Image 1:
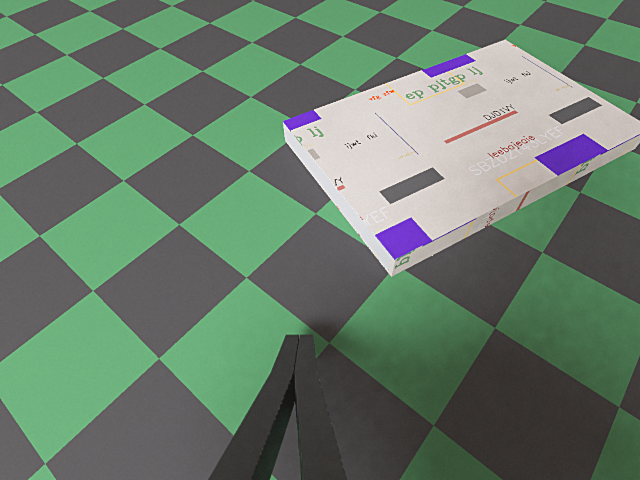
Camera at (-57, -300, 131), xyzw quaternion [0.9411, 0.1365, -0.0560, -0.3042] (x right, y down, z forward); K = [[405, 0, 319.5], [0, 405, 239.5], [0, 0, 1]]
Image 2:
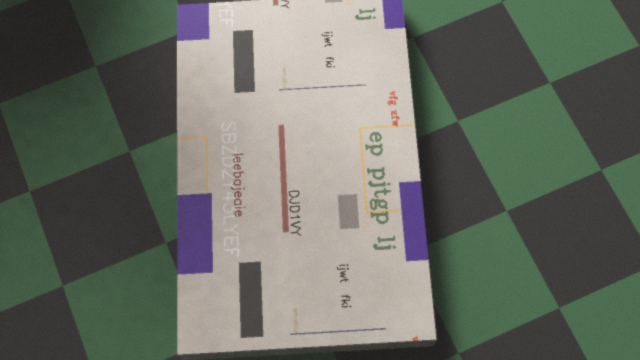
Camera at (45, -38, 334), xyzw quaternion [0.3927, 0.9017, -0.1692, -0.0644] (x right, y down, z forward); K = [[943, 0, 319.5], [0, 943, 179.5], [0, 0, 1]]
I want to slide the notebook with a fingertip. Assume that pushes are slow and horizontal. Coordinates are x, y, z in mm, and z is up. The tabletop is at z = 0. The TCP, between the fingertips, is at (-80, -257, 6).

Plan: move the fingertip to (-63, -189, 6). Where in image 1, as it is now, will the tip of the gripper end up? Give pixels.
(392, 205)

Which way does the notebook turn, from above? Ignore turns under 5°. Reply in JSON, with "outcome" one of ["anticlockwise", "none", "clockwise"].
{"outcome": "none"}
